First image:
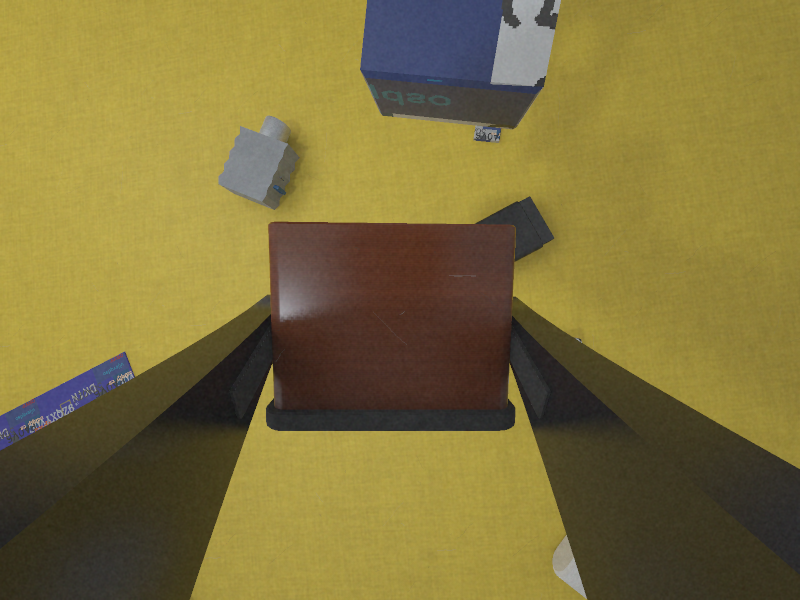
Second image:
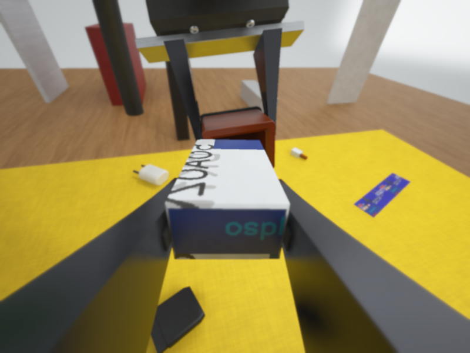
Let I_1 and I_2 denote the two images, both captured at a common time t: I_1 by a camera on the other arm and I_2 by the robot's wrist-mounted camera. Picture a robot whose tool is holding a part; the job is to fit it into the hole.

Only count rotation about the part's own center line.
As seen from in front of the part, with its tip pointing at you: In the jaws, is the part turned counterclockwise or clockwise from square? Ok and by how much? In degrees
0 degrees
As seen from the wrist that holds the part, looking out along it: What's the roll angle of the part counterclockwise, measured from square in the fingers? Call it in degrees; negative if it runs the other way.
0
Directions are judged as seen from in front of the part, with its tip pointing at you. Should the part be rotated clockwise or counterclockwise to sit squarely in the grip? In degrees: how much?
0 degrees
